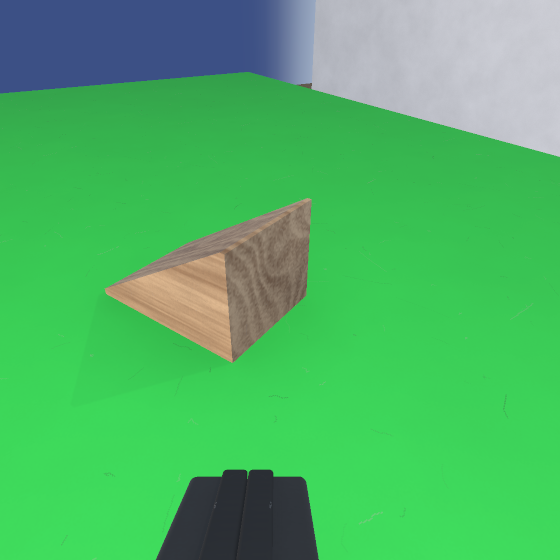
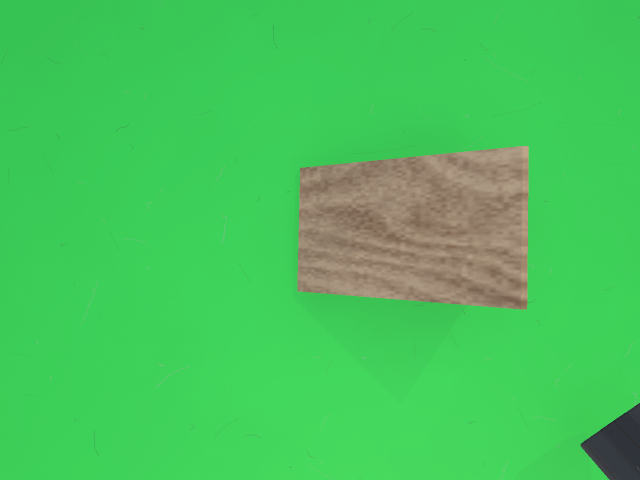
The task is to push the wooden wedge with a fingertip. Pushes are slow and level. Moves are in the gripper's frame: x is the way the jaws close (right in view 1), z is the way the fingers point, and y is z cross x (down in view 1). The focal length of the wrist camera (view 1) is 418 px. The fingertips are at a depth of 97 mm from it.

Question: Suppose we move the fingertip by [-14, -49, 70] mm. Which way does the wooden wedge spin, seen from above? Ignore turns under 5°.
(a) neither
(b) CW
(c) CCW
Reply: a
